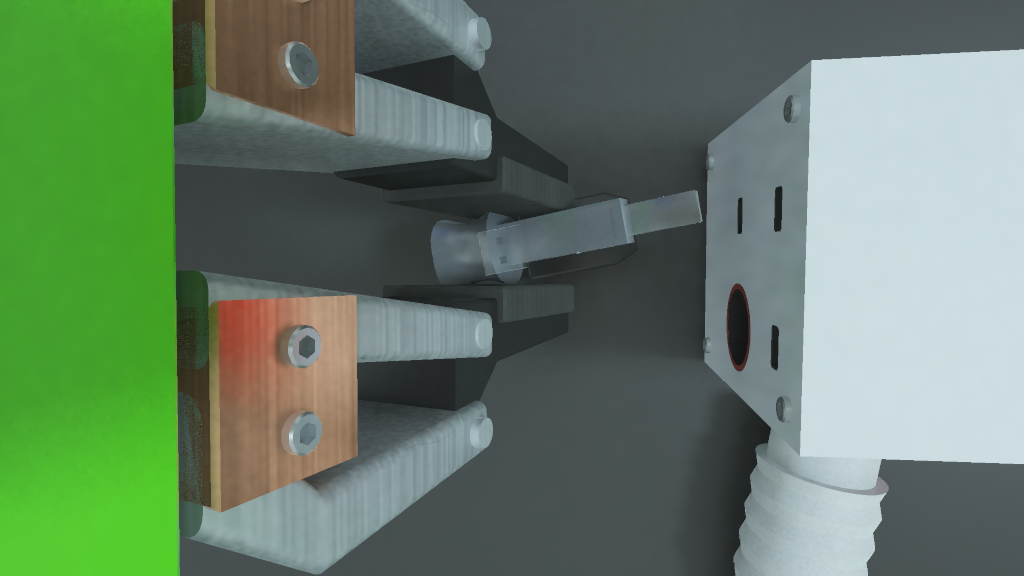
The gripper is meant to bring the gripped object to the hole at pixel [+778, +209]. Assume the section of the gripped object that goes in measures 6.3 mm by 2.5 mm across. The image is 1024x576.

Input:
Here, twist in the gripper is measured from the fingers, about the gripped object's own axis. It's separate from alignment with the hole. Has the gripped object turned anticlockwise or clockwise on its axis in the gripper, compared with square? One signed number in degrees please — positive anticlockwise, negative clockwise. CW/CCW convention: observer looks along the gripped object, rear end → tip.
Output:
-5
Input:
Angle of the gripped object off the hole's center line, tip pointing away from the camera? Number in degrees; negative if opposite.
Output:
-17
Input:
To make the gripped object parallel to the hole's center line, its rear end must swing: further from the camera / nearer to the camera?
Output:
nearer
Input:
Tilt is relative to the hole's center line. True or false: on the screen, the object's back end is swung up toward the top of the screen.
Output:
False
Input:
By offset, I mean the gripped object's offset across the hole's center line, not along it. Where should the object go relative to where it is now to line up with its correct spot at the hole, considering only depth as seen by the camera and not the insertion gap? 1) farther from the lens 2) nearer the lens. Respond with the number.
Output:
2
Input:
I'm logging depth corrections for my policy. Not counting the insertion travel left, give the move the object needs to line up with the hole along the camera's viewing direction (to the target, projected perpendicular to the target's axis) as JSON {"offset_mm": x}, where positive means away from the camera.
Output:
{"offset_mm": -14}
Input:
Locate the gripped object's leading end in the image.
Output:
(699, 205)
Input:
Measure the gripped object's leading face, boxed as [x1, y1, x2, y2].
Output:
[695, 189, 702, 222]
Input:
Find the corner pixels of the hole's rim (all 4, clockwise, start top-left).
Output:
(775, 188), (782, 186), (781, 230), (774, 230)
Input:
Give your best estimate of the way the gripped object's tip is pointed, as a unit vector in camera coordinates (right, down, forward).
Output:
[0.89, -0.15, -0.43]
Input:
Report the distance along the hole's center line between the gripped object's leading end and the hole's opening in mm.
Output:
10 mm
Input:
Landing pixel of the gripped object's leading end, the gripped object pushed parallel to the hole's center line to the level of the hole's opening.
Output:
(753, 204)
